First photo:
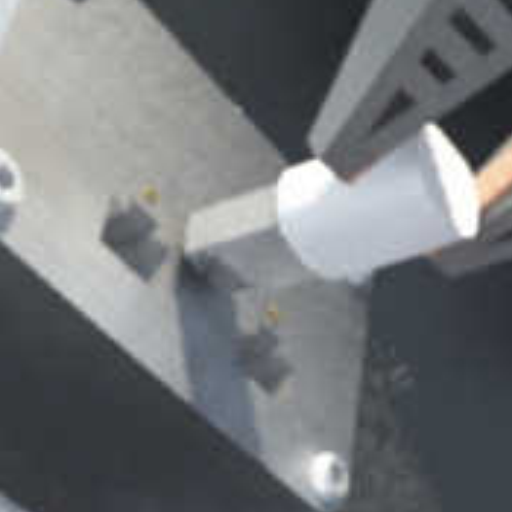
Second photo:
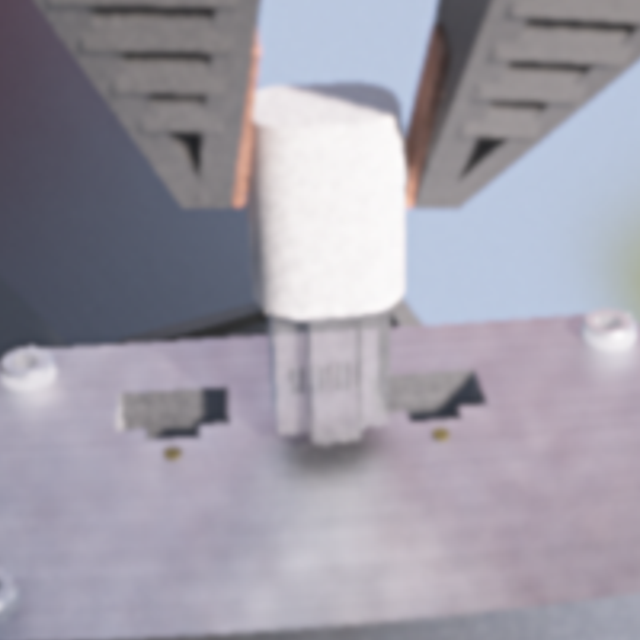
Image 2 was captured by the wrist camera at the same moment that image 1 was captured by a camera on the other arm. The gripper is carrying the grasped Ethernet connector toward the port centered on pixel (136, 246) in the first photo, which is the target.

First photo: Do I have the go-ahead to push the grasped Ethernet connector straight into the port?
No. Turn the grasped Ethernet connector 2° clockwise, as seen from its rear end. Move the grasped Ethernet connector 4 mm toward the top of the picture and 12 mm to the near side. Then slide it straight in.
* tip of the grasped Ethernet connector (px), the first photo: (212, 258)
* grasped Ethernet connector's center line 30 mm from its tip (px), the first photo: (413, 192)
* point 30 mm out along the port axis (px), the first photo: (342, 176)
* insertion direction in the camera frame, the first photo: [-0.79, 0.35, 0.50]
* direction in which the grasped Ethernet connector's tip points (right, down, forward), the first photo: [-0.79, 0.35, 0.50]
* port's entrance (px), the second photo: (427, 390)
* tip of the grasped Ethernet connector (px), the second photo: (329, 412)
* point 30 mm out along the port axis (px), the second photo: (433, 141)
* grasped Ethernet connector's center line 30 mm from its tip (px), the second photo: (324, 150)
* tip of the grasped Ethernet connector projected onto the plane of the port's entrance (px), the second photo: (329, 429)
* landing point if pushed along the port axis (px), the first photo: (199, 262)
